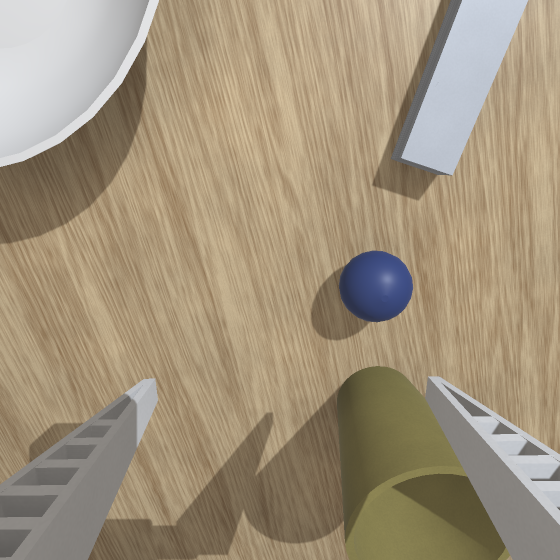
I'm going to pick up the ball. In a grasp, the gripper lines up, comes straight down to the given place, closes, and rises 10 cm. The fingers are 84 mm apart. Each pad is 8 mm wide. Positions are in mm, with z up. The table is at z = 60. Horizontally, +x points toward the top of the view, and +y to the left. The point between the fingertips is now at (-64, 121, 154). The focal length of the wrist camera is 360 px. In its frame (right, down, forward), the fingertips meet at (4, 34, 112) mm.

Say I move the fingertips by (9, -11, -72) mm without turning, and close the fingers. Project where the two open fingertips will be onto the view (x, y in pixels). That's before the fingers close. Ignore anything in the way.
(223, 288) and (392, 287)

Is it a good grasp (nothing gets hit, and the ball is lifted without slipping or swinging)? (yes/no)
no

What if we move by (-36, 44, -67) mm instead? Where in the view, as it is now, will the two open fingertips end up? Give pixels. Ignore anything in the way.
(120, 373) and (282, 372)

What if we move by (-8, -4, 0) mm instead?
(173, 411) and (437, 408)

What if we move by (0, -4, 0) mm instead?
(169, 389) and (439, 387)
